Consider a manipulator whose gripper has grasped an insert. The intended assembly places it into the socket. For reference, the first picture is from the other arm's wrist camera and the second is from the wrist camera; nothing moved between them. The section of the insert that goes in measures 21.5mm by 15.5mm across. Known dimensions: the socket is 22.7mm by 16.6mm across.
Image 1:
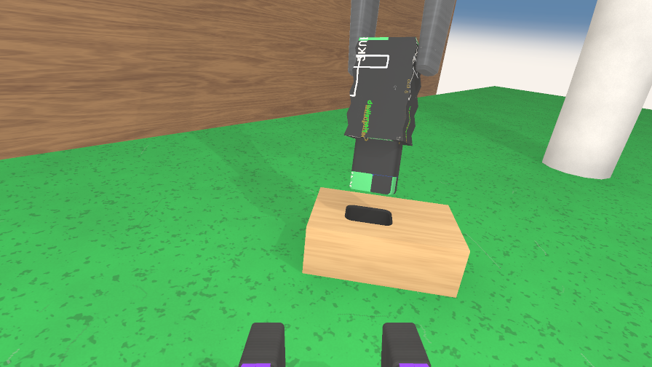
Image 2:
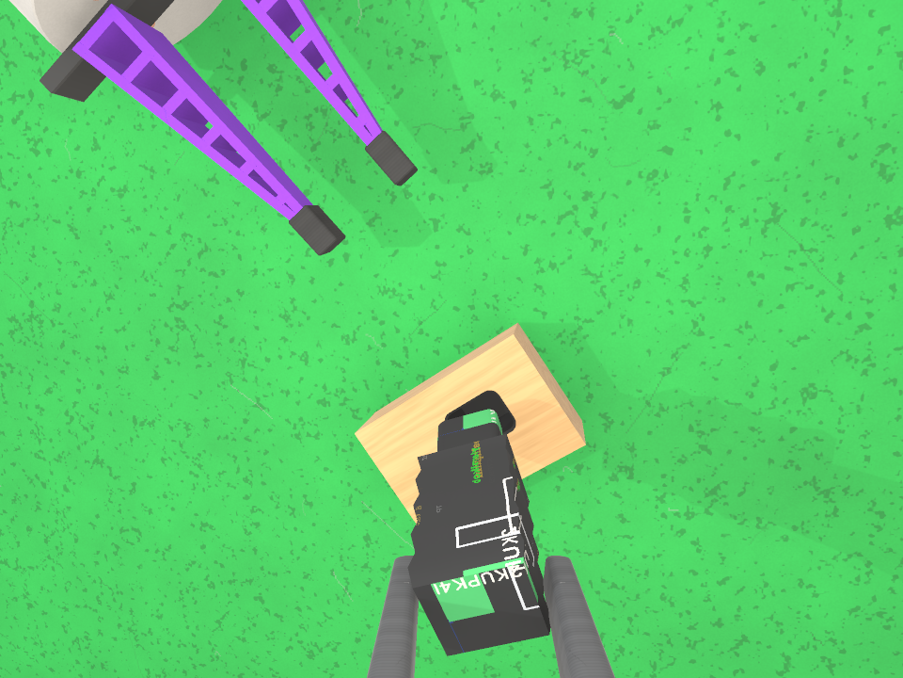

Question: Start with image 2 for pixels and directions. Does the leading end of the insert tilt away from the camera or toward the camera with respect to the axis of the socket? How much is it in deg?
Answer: toward, 10.7 degrees
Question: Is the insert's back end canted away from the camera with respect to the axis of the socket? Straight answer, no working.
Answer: yes
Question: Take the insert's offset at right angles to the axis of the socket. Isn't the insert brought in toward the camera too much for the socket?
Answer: Yes
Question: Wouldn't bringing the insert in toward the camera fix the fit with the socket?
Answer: No
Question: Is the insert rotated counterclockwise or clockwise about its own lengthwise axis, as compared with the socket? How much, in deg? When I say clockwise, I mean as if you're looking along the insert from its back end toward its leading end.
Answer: clockwise, 17.8 degrees
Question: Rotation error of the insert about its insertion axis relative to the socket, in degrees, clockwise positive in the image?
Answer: +17.8
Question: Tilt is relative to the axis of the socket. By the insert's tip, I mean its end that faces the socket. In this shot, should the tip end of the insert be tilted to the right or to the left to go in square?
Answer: It should be tilted to the right.
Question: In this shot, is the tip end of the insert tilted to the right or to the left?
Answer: It's tilted to the left.
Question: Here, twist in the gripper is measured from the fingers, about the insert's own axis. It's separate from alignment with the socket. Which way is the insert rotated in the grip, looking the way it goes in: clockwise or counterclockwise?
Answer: counterclockwise
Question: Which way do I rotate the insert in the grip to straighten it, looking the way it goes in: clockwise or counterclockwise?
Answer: clockwise
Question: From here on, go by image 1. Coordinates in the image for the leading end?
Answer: (372, 191)
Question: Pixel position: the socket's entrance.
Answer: (368, 214)
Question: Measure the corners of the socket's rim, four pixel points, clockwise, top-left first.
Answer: (348, 204), (389, 210), (391, 225), (346, 218)
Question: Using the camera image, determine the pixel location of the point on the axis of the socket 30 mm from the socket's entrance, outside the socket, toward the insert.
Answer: (377, 160)
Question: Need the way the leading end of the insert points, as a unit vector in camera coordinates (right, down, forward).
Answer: [-0.13, 0.99, 0.07]
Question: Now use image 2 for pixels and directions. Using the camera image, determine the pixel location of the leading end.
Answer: (471, 431)
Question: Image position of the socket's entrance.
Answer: (479, 422)
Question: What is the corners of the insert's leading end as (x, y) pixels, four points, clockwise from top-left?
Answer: (437, 422), (493, 407), (504, 440), (450, 454)
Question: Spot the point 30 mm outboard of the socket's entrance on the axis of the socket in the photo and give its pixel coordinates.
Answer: (467, 453)
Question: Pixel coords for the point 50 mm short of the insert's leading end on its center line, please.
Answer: (478, 541)
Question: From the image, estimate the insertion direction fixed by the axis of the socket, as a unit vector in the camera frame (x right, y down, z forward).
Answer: [0.19, -0.19, 0.96]
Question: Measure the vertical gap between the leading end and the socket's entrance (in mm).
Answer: 14.5 mm
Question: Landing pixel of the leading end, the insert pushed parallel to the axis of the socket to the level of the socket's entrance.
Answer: (477, 417)
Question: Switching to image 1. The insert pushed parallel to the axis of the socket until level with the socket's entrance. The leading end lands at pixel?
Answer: (368, 216)
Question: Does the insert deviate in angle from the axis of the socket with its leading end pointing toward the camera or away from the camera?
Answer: toward
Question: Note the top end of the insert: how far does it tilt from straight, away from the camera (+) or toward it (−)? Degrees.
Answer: 18.3°
